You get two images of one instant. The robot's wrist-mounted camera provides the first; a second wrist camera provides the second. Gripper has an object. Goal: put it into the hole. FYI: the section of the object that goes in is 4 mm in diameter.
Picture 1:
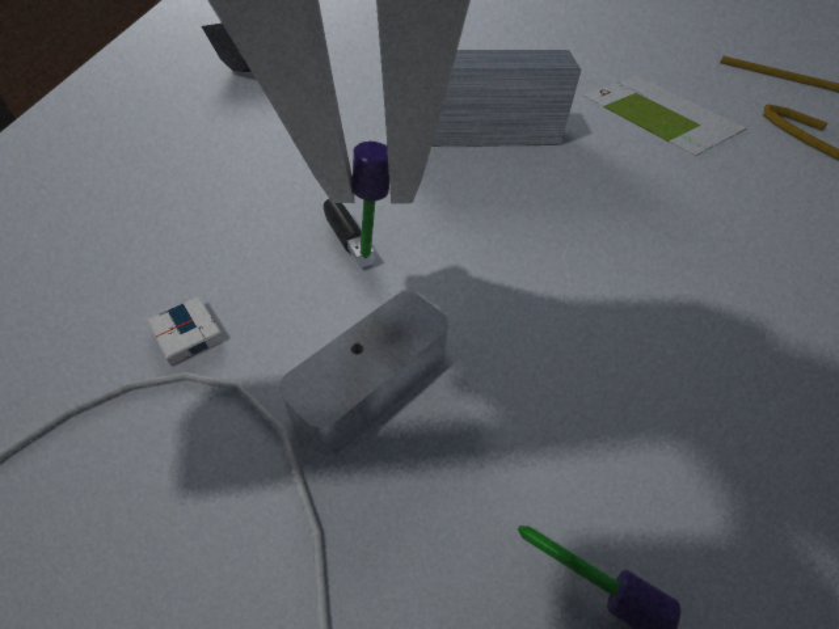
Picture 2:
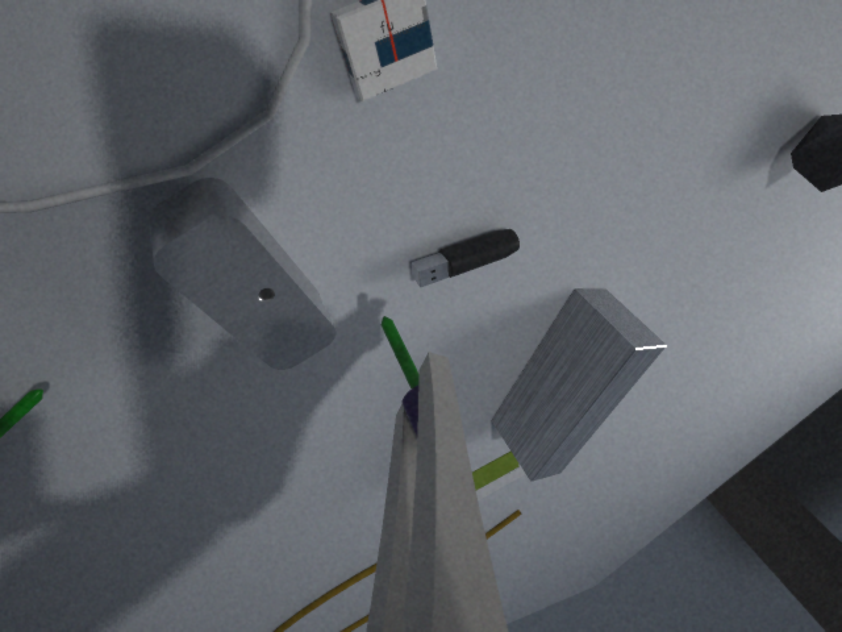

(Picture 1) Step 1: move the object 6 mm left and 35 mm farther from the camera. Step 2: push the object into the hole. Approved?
No. That move goes the wrong way. Swing the object's tail end 7 degrees left, pivoting on its tip. Shift the object 6 mm left and 35 mm closer to the camera. Then guide it straight in.
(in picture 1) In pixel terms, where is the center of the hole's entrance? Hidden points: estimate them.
[357, 348]
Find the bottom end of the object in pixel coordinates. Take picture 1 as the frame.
[365, 257]
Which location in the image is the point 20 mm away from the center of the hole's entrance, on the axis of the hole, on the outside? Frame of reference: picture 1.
[352, 310]
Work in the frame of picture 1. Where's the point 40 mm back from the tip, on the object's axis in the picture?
[372, 162]
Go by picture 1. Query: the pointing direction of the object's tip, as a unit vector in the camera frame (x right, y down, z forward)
[-0.14, 0.65, 0.74]
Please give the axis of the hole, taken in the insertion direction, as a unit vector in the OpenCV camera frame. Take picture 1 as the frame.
[-0.02, 0.64, 0.77]
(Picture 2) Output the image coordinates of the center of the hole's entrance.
[266, 294]
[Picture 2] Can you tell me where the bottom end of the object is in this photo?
[384, 317]
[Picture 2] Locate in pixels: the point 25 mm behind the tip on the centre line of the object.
[414, 381]
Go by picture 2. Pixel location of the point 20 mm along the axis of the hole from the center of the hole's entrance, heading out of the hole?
[283, 342]
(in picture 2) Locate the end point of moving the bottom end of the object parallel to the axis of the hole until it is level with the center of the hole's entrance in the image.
[374, 300]
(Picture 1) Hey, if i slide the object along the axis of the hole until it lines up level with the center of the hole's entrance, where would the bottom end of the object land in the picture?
[366, 273]
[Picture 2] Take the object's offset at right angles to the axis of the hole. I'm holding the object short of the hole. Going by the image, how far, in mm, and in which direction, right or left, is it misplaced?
29 mm, right
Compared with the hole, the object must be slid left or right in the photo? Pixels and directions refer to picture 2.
Left
